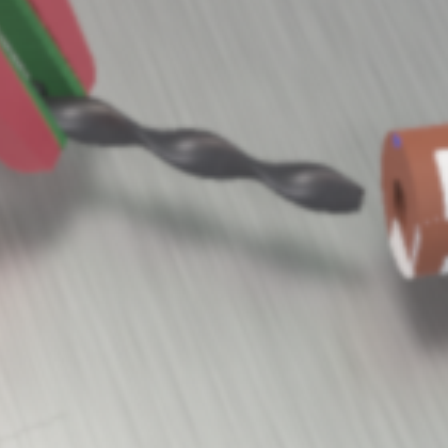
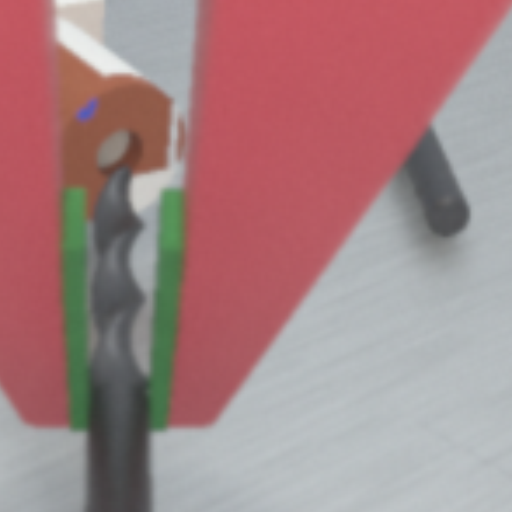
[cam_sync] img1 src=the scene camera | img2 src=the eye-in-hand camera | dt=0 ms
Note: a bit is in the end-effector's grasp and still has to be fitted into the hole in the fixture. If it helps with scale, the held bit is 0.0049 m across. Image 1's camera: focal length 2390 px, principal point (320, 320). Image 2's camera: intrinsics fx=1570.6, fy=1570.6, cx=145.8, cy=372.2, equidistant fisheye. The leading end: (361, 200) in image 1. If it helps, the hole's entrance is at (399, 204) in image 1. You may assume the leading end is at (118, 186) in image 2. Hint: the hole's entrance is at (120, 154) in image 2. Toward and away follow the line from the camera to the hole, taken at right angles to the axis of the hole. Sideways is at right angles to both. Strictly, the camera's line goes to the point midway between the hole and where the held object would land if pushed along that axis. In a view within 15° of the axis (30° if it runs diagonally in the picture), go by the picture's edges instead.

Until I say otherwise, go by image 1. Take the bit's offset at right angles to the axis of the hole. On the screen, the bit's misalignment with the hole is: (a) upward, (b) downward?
(a) upward

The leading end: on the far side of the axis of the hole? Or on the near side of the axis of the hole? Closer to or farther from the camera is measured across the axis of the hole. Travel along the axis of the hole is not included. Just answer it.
Far side

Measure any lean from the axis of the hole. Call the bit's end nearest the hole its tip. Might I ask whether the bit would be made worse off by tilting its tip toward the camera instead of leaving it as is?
Yes

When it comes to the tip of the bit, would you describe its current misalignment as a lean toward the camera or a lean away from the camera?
Toward

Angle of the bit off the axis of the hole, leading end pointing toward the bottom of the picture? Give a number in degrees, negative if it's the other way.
24

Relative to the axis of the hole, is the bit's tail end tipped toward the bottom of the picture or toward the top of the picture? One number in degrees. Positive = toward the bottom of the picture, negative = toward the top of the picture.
-24
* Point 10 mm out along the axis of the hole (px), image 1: (302, 217)
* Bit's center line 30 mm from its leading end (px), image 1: (79, 117)
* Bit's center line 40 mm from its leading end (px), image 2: (118, 449)
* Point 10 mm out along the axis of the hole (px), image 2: (174, 199)
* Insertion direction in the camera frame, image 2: [-0.51, -0.52, 0.69]
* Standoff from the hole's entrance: 3 mm
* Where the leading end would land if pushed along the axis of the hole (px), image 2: (101, 171)
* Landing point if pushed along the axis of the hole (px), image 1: (393, 196)

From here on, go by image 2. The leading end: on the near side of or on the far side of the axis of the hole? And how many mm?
0 mm

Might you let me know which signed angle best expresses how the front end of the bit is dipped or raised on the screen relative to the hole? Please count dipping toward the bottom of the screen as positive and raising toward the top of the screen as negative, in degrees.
-21°

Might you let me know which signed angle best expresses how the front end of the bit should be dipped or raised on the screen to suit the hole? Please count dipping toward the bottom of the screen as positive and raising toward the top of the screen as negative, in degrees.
+21°
